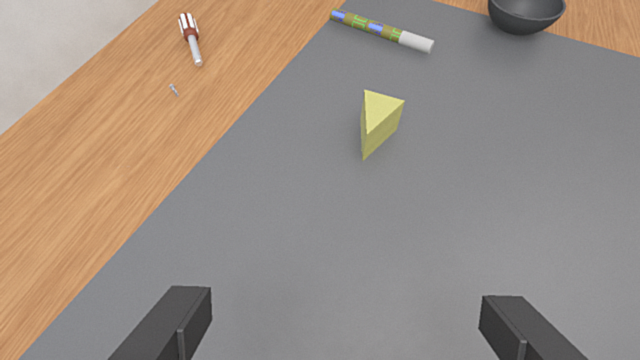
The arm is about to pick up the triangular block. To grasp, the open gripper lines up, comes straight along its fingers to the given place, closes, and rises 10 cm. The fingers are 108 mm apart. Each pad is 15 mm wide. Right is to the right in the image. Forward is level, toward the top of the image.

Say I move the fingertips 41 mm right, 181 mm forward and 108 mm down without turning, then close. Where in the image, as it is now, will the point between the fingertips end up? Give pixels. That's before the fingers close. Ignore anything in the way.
(373, 137)

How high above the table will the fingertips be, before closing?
21 mm

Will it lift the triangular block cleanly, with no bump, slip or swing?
Yes

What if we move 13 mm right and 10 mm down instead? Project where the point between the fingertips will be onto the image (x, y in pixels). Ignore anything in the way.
(373, 313)

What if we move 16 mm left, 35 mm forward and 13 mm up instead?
(305, 216)

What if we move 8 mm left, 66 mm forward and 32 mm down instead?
(323, 204)

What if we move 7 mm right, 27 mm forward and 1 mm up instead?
(358, 244)
